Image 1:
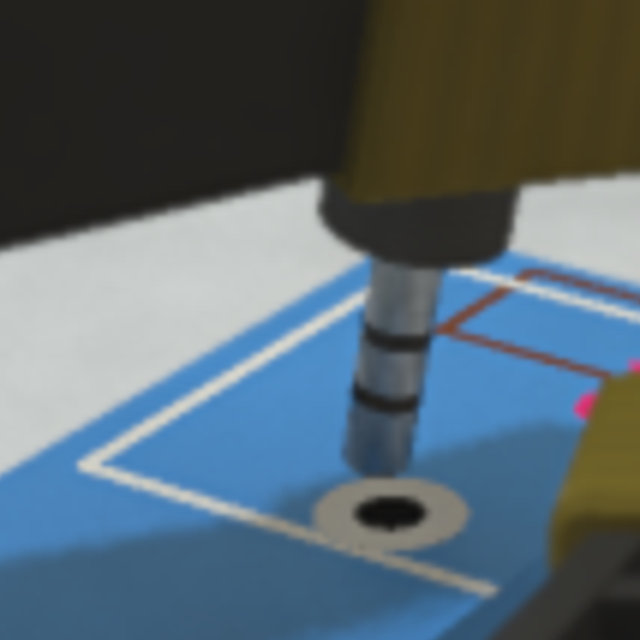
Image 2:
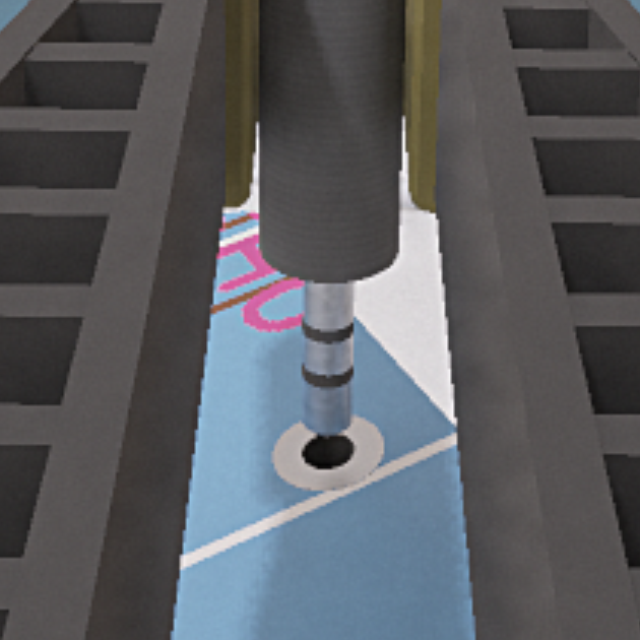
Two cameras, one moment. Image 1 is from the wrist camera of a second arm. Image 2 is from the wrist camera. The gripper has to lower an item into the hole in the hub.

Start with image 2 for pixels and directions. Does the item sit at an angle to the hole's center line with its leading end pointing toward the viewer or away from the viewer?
toward

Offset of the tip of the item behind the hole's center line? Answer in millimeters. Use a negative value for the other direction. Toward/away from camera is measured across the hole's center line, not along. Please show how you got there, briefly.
Image 2: leading end at (326, 426), hole at (328, 451)
Image 1: leading end at (374, 466), hole at (391, 514)
Let g be the gap along the axis, d the offset away from image 2's camera, and s the offset to the right in image 2
s ≈ 0.2 mm
In image 2 it looks 1.7 mm out along the axis: 0.76 g + 0.65 d = 1.7
In image 1 it looks -0.8 mm across the axis (right is positive): 0.82 d + 0.57 s = -0.8
Solving: g = 3.2 mm, d = -1.1 mm
Answer: -1.1

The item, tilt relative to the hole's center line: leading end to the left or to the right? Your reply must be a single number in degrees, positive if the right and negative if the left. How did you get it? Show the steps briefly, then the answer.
Leading end at (326, 426)
30 mm back along its center line: (332, 27)
If it were straight, that would be at (268, 52)
The difference has a component of 68.1 px to the right
At about 15.69 px/mm, that's 68.1 / 15.69 = 4.3 mm
Its tail end leans asin(4.3 / 30) = 8° that way, so its leading end points to the left
Answer: -8
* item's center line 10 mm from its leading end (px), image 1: (403, 295)
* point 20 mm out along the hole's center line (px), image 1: (384, 151)
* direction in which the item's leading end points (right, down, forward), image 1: [-0.23, 0.83, 0.51]
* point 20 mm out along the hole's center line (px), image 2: (291, 217)
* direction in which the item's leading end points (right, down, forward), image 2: [-0.01, 0.94, 0.33]
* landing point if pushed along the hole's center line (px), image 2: (332, 461)
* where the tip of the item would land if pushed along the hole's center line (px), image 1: (375, 521)
